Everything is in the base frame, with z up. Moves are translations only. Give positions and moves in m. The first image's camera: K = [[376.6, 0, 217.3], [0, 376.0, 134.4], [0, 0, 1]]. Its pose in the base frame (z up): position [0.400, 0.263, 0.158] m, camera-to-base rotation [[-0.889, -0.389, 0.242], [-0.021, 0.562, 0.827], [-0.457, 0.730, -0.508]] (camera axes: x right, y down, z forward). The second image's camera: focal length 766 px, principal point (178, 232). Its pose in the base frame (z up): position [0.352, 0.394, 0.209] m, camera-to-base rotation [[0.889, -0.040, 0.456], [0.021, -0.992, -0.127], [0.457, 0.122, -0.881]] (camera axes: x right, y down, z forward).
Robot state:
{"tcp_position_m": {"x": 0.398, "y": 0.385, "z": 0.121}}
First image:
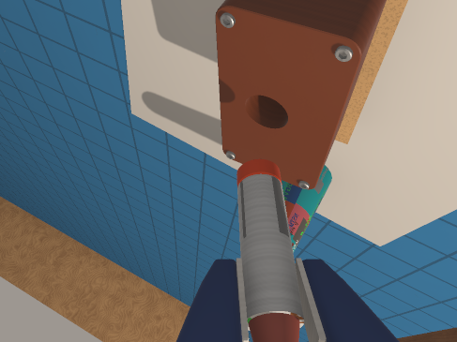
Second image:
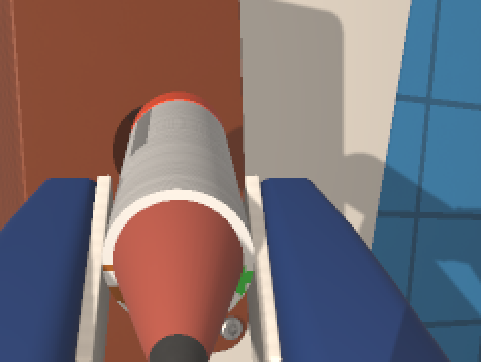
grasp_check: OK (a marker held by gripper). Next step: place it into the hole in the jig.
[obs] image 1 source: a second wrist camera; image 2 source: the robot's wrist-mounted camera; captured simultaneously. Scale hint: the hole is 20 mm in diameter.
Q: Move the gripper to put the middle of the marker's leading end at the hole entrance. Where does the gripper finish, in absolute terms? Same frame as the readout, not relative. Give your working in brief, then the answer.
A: Now at {"x": 0.398, "y": 0.385, "z": 0.121}
Move by {"x": 0.008, "y": -0.003, "z": -0.027}
x: 0.398 + 0.008 = 0.406
y: 0.385 - 0.003 = 0.382
z: 0.121 - 0.027 = 0.094
=> {"x": 0.406, "y": 0.382, "z": 0.094}
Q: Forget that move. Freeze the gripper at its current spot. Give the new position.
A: {"x": 0.398, "y": 0.385, "z": 0.121}
